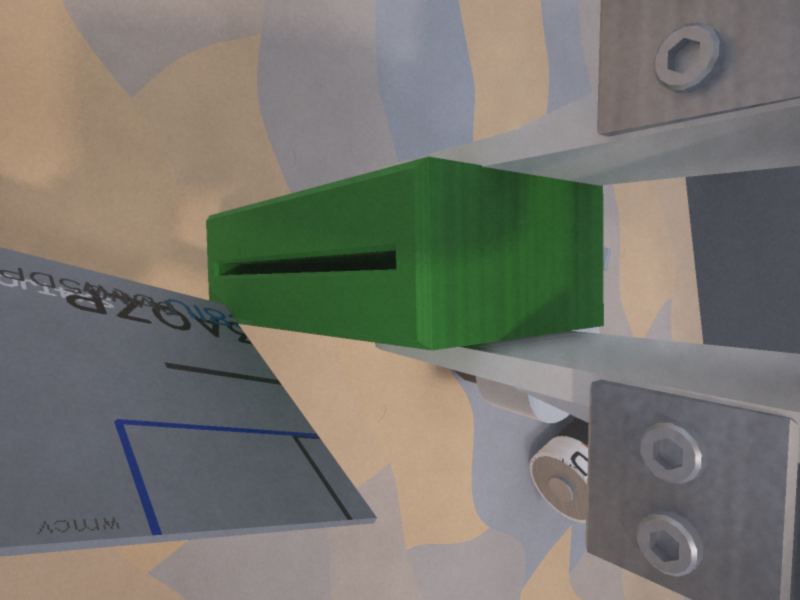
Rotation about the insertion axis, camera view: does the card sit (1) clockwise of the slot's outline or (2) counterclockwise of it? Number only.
1
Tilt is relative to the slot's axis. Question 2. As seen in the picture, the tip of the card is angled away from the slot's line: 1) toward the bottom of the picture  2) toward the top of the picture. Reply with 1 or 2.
1
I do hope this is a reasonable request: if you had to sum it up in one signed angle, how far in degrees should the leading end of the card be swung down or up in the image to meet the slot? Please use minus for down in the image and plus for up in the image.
+15.3°
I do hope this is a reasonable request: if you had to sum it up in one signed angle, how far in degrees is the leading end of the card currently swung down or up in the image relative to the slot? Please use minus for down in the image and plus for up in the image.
-15.3°
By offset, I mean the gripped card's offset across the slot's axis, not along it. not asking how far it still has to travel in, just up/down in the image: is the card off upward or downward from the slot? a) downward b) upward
a
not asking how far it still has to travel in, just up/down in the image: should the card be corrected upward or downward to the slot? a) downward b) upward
b
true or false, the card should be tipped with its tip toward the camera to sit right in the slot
true
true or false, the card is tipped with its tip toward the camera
false
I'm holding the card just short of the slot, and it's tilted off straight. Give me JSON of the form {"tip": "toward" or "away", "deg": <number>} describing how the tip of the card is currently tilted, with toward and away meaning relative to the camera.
{"tip": "away", "deg": 9.5}
